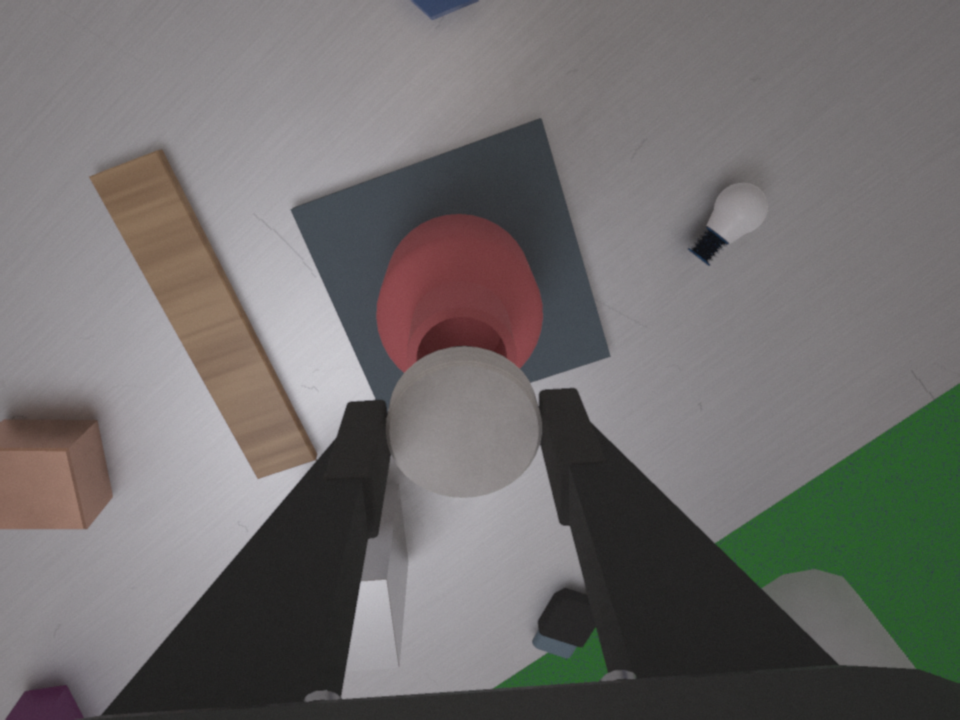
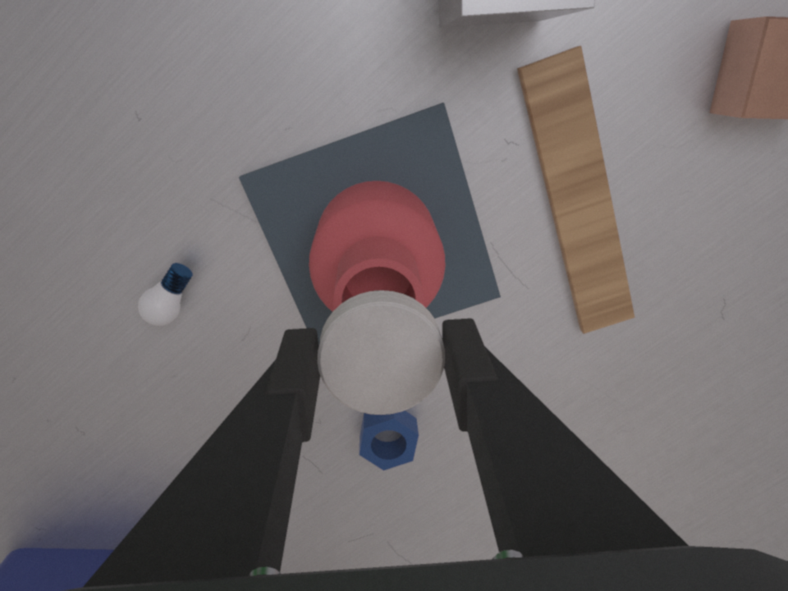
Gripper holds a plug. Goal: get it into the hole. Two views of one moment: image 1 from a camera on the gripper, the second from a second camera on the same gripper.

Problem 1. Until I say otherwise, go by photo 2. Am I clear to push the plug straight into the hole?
Yes. It's lined up and straight, so guide it straight in.
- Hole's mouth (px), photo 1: (461, 360)
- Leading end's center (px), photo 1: (463, 384)
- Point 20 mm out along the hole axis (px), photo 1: (462, 386)
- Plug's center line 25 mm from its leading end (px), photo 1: (464, 426)
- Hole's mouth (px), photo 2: (378, 301)
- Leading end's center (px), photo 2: (379, 322)
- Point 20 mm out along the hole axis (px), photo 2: (379, 323)
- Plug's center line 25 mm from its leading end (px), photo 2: (381, 355)
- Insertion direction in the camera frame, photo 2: [-0.04, -0.38, 0.92]
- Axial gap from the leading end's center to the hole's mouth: 19 mm
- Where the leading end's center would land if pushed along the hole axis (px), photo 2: (378, 301)
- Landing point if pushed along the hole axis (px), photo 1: (461, 360)
